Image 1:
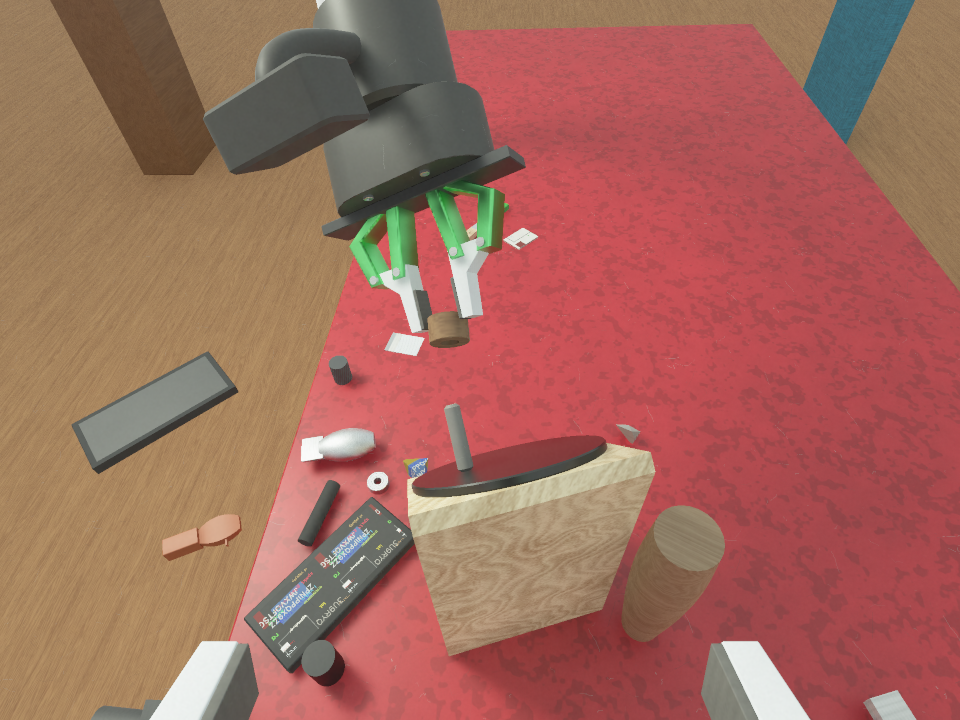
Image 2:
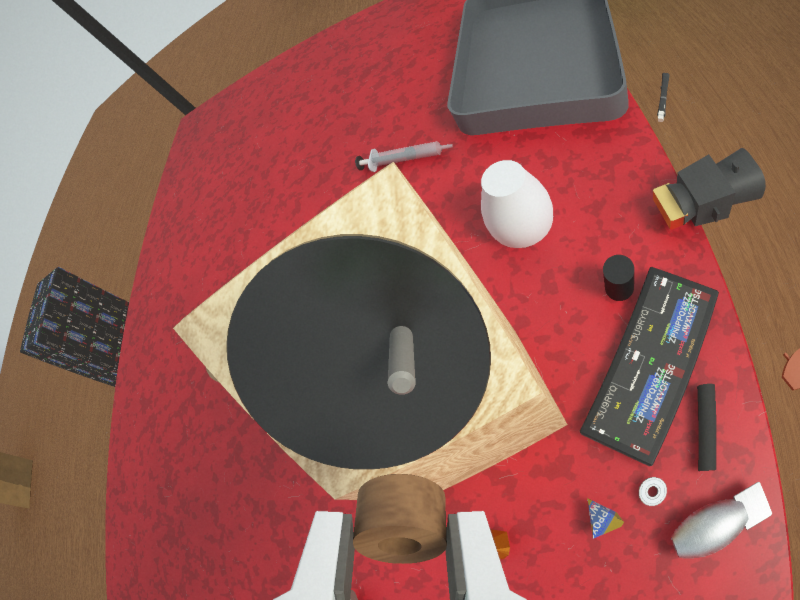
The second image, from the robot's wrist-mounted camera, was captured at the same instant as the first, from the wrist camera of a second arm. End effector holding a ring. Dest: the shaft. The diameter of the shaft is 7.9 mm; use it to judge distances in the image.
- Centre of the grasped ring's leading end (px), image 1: (449, 342)
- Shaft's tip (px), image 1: (451, 404)
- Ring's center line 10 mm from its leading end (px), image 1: (448, 324)
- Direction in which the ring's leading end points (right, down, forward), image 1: [0.10, 0.97, -0.23]
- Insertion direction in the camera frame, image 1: [0.23, 0.97, -0.04]
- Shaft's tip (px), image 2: (401, 385)
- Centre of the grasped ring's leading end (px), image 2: (401, 496)
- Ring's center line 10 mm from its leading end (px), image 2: (400, 533)
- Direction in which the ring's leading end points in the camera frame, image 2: [0.03, -0.56, 0.83]
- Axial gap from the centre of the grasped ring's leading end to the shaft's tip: 30.7 mm
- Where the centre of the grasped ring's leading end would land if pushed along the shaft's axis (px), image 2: (401, 422)
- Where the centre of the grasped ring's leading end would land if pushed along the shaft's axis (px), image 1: (463, 401)
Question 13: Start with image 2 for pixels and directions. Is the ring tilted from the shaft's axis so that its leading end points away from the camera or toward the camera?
Toward
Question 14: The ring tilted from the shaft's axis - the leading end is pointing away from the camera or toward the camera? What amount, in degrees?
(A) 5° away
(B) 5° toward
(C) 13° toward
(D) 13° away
C
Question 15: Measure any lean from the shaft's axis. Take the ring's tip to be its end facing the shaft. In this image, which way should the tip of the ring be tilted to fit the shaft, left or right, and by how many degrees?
Left, 2 degrees
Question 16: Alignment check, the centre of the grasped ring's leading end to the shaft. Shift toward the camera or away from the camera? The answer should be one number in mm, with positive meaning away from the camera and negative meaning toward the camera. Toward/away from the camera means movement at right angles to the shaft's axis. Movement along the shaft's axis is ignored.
-12.8
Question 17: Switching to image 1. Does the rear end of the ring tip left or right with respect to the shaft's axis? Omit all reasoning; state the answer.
Right
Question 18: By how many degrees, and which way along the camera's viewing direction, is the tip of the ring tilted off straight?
11° toward the camera
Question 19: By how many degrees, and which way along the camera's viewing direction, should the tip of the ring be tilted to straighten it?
11° away from the camera
